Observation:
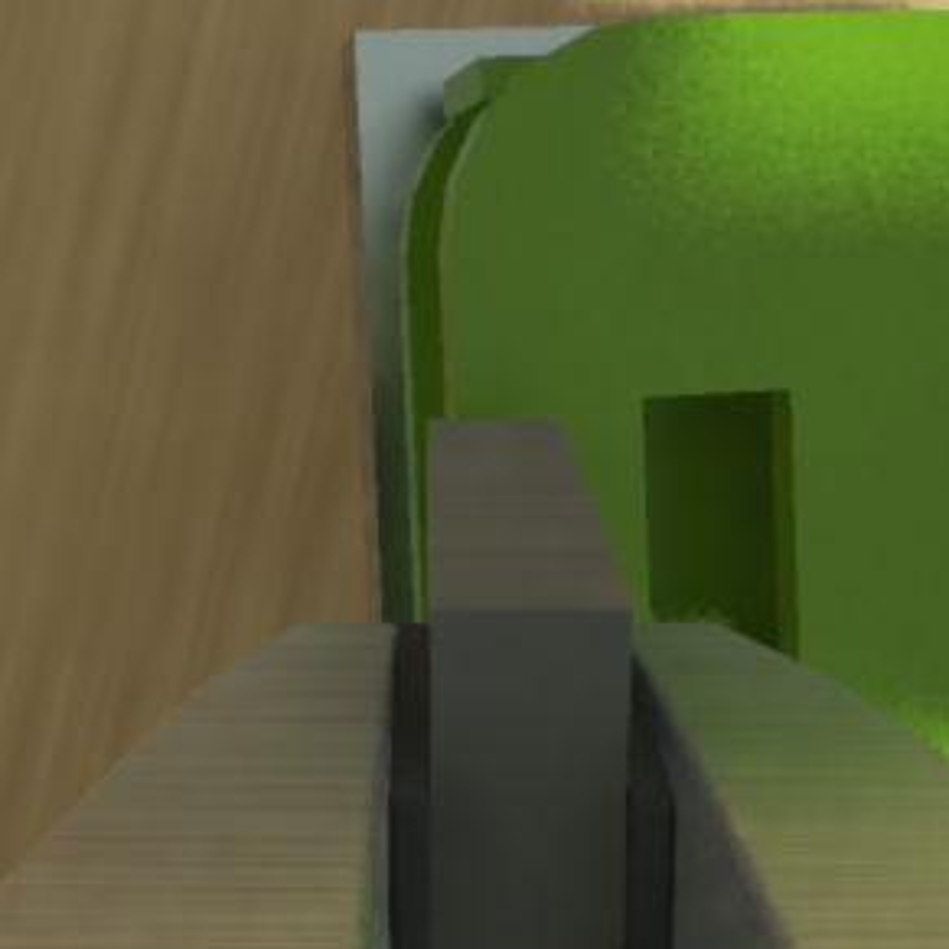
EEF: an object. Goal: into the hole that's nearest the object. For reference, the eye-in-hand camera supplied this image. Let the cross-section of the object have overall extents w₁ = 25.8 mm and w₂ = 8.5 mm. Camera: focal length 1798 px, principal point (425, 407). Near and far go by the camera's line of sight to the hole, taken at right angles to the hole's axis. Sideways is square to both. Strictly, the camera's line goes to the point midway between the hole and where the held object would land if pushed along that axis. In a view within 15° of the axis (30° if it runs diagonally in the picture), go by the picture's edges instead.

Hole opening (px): (724, 593)
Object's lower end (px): (492, 611)
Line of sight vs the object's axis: 17°
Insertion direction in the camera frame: [-0.17, -0.06, 0.98]
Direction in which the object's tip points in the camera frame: [0.00, -0.18, 0.98]
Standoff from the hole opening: 4.6 mm
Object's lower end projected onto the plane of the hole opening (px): (478, 600)
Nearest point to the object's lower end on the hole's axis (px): (746, 604)
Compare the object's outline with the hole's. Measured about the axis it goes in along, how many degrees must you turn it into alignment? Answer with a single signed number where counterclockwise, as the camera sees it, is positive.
+2 degrees
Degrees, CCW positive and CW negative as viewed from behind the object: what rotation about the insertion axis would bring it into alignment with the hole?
2°
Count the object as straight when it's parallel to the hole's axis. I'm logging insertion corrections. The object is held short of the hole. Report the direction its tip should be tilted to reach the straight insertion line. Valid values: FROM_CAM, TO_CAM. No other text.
TO_CAM
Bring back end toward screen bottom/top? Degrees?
Toward screen top, 11°
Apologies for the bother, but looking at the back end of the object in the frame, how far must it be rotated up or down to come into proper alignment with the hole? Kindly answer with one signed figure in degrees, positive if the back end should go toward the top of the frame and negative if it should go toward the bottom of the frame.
+11°
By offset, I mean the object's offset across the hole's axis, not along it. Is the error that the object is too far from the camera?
No
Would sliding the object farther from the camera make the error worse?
No
